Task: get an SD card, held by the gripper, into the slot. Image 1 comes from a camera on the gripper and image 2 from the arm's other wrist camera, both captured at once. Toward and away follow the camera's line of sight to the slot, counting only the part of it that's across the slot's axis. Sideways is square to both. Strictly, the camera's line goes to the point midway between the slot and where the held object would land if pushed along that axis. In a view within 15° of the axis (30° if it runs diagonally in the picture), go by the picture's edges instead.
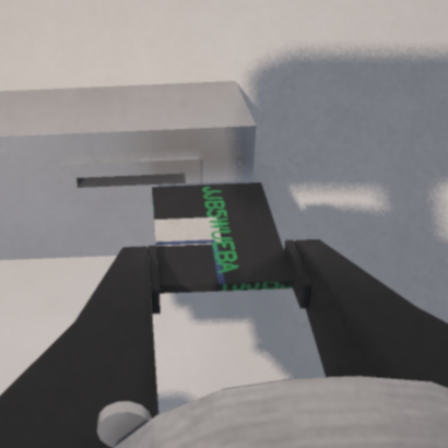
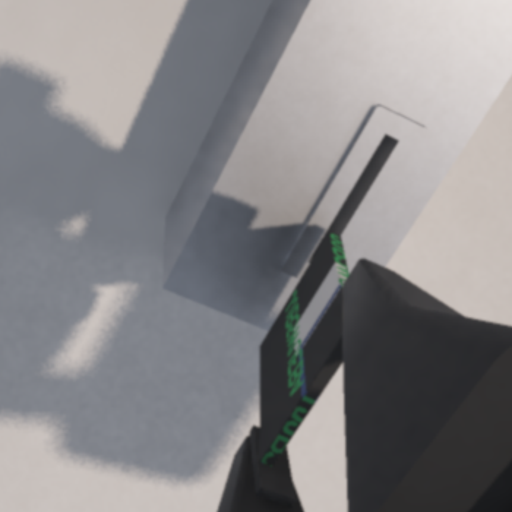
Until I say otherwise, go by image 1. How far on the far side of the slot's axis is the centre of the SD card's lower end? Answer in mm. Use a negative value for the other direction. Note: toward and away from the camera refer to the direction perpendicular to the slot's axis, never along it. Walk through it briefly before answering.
Image 1: leading end at [206, 188], slot at [131, 180]
Image 2: leading end at [298, 292], slot at [351, 203]
Let g be the gap along the axis, d the offset away from image 1's camera, and s the offset to the right in image 1
s ≈ 16.3 mm
In image 1 it looks 1.9 mm out along the axis: 0.47 g + 0.88 d - 0.11 s = 1.9
In image 2 it looks 9.8 mm out along the axis: 0.43 g - 0.65 d + 0.62 s = 9.8
Solving: g = 3.1 mm, d = 2.5 mm
Final answer: +2.5
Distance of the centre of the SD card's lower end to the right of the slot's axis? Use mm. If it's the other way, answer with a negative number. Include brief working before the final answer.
Leading end at [206, 188], slot at [131, 180]
Gap along the axis ≈ 3.1 mm
Pushed straight in, it lands at [204, 181]
Its miss has a component of 72.8 px to the right
Scale that way ≈ 4.46 px/mm
Offset = 72.8 / 4.46 = 16.3 mm
Final answer: +16.3
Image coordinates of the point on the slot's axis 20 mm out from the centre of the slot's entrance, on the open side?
[132, 228]
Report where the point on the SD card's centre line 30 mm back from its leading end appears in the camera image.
[224, 280]
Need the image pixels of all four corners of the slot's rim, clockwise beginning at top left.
[76, 177], [185, 173], [185, 183], [77, 187]
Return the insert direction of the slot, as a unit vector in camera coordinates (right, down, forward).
[-0.01, -0.50, 0.86]
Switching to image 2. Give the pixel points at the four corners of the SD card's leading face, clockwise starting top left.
[329, 229], [341, 235], [270, 349], [259, 344]
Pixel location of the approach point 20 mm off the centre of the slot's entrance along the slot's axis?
[376, 260]
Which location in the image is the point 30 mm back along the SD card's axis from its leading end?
[307, 393]
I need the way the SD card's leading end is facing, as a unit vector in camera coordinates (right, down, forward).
[0.08, -0.47, 0.88]
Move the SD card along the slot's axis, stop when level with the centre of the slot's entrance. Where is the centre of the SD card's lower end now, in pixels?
[296, 283]
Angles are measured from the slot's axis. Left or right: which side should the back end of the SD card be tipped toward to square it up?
Right
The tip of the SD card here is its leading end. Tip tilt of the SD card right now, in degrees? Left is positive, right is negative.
-4°
